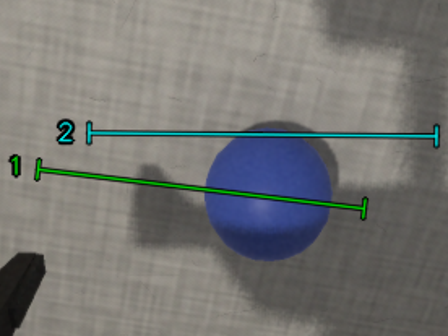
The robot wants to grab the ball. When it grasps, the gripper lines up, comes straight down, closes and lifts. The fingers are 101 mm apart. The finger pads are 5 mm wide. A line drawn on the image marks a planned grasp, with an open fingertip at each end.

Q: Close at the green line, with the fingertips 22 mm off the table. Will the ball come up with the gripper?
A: Yes.
